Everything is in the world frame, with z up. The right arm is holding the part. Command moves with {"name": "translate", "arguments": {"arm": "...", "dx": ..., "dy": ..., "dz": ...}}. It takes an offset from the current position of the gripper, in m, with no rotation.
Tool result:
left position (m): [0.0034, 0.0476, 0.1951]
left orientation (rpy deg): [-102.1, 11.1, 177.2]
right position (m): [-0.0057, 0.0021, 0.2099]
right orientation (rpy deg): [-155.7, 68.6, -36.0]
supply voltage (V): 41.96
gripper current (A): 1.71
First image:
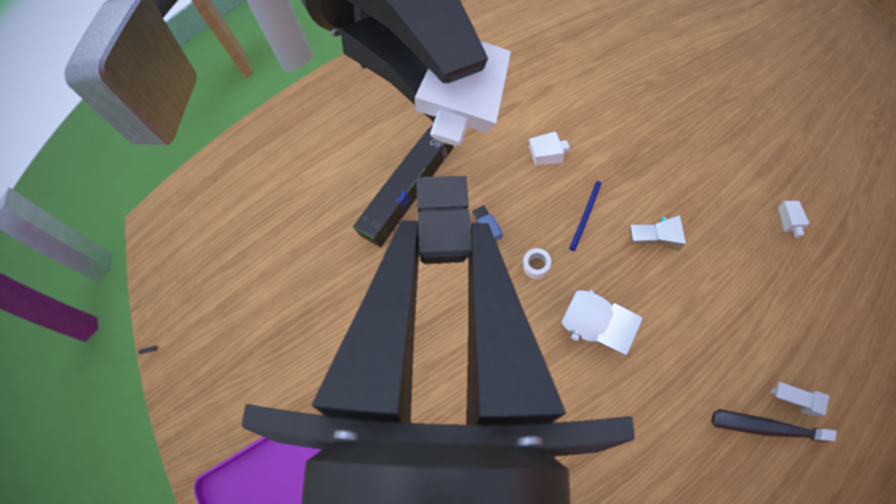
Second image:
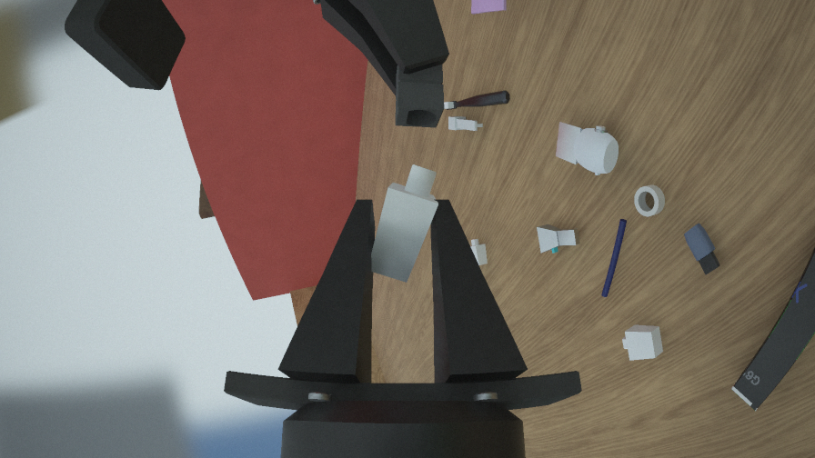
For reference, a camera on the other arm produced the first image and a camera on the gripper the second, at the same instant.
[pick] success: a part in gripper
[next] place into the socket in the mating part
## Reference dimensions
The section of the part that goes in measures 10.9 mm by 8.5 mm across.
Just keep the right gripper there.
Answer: {"name": "translate", "arguments": {"arm": "right", "dx": 0.0000, "dy": 0.0000, "dz": 0.0000}}
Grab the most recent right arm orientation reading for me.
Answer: [-155.7, 68.6, -36.0]
